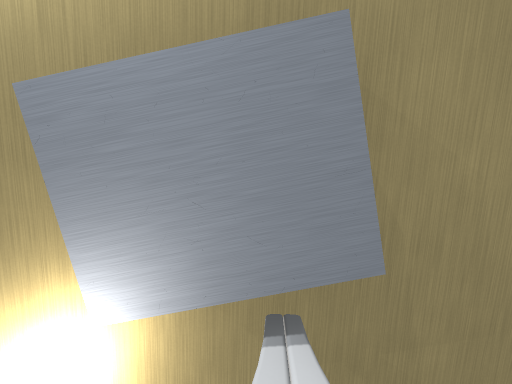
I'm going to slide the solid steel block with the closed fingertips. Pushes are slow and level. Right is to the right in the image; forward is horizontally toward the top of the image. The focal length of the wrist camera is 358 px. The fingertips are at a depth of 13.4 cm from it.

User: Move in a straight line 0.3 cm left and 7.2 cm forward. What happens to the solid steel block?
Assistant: It slides, and turns counterclockwise by about 30° (seen from above).

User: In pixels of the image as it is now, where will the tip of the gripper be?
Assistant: (276, 123)
